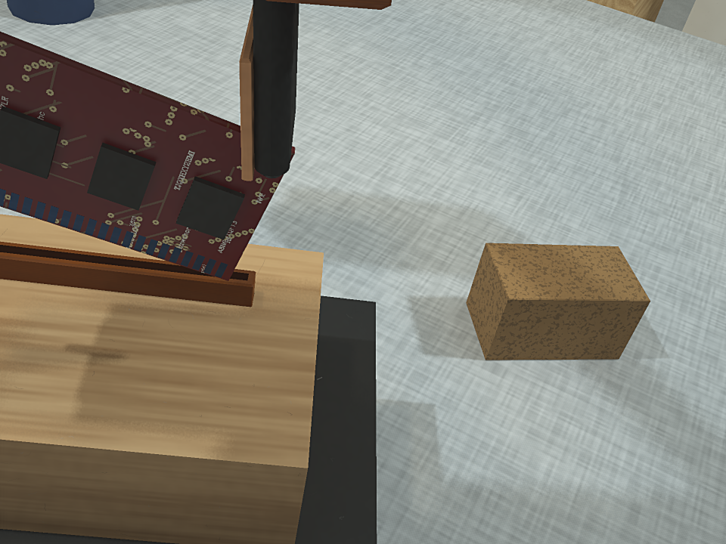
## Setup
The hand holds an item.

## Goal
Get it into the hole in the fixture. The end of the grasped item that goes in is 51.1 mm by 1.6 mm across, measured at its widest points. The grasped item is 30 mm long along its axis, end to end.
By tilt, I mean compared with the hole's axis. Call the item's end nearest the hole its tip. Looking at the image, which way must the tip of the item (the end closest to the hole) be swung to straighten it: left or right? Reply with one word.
right
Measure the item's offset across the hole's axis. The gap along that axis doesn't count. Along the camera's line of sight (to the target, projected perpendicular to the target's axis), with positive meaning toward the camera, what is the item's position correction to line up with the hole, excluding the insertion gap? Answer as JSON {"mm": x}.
{"mm": -17}
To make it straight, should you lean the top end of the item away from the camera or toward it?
away
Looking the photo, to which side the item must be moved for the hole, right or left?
Right
